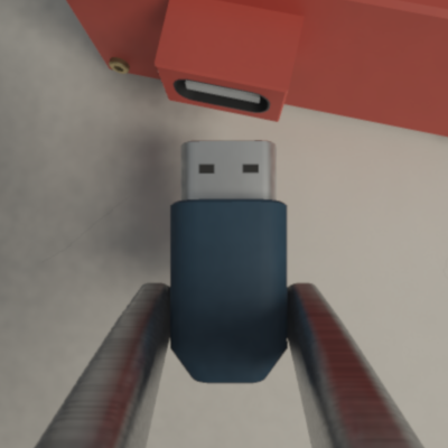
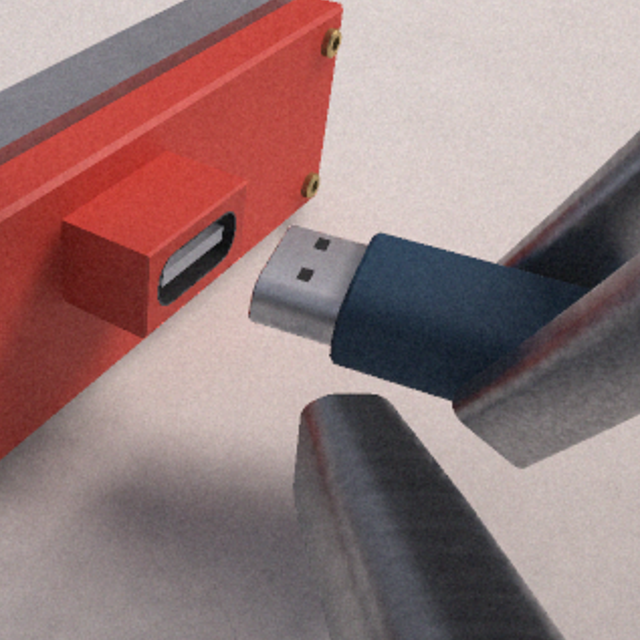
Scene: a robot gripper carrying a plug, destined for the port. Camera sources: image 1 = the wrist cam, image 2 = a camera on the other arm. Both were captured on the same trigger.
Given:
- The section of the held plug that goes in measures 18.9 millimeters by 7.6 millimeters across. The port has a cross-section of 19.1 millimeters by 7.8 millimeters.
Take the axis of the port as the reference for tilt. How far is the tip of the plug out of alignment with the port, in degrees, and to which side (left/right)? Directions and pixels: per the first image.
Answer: 13 degrees, left
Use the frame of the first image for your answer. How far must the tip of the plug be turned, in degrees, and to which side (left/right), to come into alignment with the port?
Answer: 13 degrees, right
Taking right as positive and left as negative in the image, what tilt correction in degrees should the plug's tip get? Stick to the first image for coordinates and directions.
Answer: 13°
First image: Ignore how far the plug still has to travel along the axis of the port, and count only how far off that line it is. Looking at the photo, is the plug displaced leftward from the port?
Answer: No
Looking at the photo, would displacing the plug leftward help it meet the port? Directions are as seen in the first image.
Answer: Yes
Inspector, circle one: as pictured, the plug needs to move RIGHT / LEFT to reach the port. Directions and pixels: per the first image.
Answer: Left
